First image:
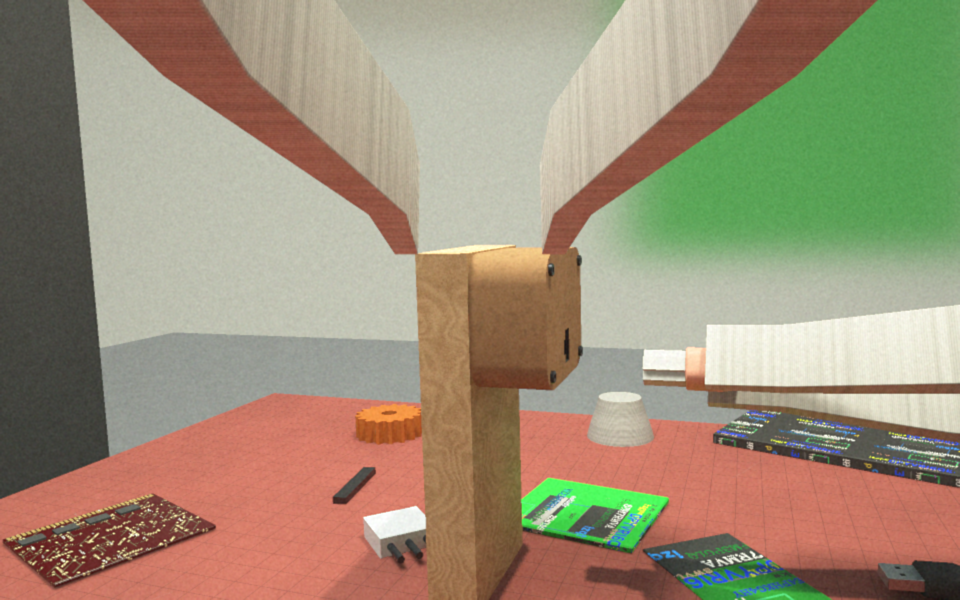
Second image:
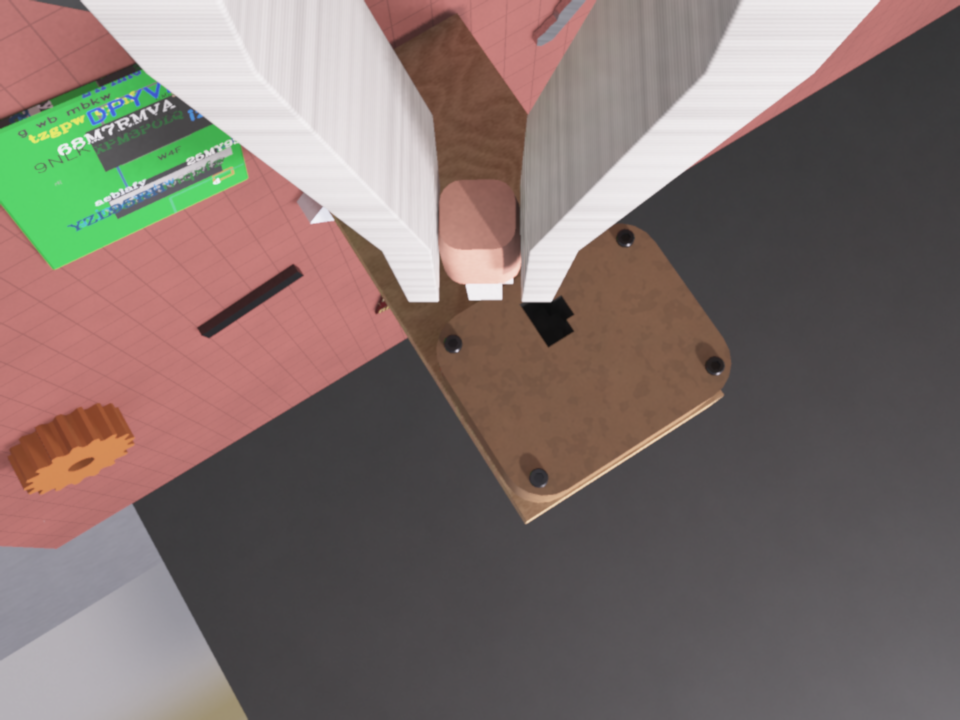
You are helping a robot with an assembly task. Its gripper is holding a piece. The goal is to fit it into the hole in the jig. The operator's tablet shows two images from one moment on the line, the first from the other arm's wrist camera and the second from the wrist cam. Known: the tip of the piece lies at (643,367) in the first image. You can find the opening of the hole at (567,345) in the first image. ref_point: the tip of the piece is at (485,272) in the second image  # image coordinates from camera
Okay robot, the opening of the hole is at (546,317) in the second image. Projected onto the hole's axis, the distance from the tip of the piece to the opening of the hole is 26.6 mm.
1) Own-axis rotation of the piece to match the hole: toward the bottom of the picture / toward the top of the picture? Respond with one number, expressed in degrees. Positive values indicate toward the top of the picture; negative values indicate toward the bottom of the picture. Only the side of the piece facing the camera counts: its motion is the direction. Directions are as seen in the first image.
-32.1
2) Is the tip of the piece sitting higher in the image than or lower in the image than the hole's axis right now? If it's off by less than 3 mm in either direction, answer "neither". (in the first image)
Lower
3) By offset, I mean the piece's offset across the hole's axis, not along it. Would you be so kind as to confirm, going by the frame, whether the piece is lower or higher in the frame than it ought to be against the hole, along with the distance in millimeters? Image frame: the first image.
Lower, 7.3 mm
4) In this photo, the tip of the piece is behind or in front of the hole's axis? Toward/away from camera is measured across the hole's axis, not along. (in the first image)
Behind
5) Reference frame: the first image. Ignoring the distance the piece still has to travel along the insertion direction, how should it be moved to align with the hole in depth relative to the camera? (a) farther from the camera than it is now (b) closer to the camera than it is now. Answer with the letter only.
b
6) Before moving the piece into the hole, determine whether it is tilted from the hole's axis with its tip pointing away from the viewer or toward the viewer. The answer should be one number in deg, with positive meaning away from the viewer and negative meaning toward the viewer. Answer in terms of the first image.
-1.6
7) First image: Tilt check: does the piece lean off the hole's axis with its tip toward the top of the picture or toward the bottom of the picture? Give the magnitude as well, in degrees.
Down, 0.2 degrees
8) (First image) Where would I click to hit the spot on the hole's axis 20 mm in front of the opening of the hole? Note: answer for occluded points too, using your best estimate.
(622,346)
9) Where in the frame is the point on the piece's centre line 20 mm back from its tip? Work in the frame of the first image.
(700,369)
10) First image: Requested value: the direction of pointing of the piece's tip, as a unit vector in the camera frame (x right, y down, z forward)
[-0.95, -0.01, 0.30]
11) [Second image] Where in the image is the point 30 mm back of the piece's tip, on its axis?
(478,221)
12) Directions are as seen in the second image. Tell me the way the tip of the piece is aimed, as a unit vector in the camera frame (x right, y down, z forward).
[0.05, 0.20, 0.98]
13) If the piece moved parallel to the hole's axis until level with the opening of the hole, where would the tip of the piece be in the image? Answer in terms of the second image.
(487,307)
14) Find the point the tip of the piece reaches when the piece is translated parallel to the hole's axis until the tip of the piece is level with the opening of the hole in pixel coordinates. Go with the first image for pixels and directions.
(573,364)
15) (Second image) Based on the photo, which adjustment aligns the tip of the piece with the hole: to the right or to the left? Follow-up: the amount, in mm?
Right, 13.7 mm
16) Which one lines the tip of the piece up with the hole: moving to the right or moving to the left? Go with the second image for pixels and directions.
Right
